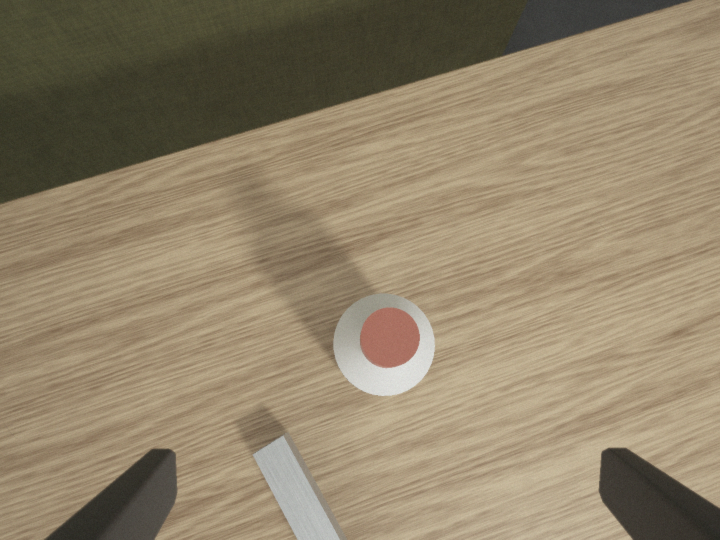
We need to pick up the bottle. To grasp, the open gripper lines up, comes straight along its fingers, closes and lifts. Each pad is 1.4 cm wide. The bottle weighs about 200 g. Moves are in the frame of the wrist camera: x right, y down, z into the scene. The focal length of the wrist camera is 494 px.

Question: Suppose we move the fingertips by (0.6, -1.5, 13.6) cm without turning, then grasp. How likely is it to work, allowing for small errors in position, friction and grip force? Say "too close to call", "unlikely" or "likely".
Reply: likely
